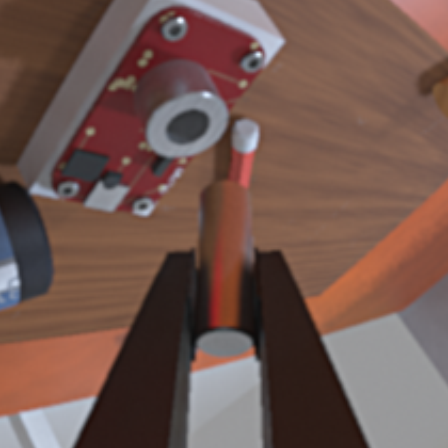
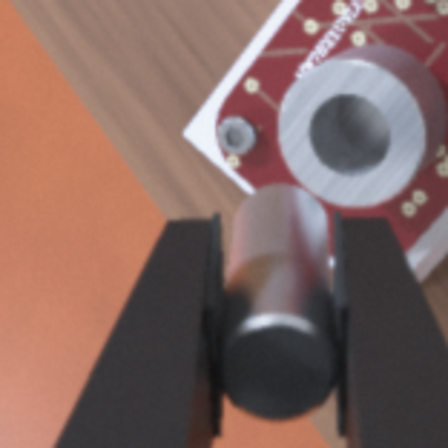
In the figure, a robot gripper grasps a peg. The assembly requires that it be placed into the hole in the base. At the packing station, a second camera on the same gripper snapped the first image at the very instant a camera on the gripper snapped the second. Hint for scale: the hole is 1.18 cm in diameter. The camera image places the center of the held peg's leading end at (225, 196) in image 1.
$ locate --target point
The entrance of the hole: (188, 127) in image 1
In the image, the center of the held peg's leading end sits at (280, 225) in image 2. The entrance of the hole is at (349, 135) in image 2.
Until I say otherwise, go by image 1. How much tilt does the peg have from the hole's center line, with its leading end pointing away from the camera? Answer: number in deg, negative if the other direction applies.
9

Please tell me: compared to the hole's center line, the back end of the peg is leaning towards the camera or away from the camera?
towards

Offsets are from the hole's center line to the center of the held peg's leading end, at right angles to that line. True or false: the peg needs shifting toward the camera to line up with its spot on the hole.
False

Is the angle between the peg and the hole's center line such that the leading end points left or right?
right

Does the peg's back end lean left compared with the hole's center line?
yes

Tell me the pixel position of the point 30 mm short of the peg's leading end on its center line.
(224, 316)

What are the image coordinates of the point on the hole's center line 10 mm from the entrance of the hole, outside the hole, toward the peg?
(200, 154)

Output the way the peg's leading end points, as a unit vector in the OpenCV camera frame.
[0.01, -0.73, 0.68]

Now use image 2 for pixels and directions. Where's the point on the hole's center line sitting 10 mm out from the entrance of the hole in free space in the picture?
(326, 152)

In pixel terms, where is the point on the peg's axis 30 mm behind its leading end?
(277, 342)

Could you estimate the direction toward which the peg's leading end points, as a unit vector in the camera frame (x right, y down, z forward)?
[0.03, -0.27, 0.96]

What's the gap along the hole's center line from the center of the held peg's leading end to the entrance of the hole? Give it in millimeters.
27.6 mm

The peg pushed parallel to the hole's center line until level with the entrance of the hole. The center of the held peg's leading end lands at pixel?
(349, 168)

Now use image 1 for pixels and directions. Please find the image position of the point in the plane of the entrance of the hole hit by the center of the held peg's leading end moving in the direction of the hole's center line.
(186, 113)

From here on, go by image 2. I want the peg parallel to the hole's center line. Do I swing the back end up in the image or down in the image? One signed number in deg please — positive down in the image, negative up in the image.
-3

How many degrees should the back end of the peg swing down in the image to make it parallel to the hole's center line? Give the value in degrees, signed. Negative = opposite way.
-3
